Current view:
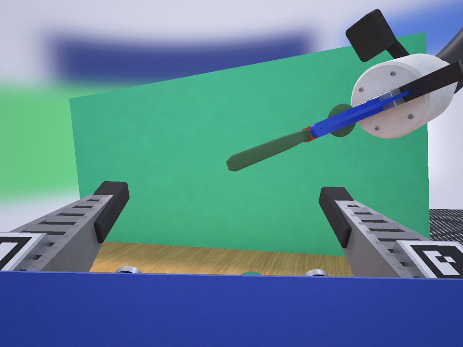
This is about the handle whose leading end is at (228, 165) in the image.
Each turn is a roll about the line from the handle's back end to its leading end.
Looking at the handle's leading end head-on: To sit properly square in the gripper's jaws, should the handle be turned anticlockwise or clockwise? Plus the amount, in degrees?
13° anticlockwise
